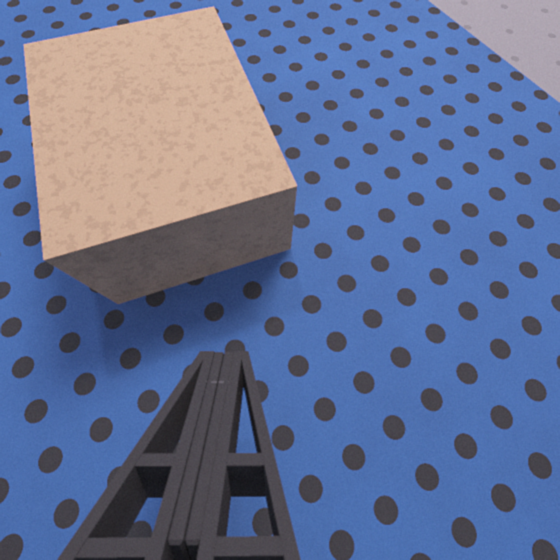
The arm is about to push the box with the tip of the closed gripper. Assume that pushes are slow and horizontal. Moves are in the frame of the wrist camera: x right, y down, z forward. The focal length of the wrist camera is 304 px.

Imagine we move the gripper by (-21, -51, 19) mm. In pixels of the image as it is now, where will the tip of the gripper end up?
(173, 201)

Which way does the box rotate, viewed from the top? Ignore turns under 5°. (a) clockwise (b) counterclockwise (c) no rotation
c
